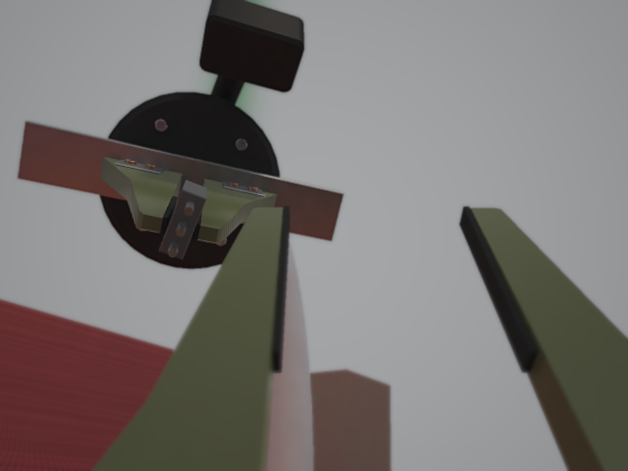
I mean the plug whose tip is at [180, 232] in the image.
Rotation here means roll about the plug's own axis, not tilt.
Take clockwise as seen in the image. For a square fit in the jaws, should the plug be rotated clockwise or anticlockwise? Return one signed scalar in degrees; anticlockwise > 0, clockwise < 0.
10
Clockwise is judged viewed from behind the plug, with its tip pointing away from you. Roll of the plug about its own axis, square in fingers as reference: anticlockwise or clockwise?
anticlockwise
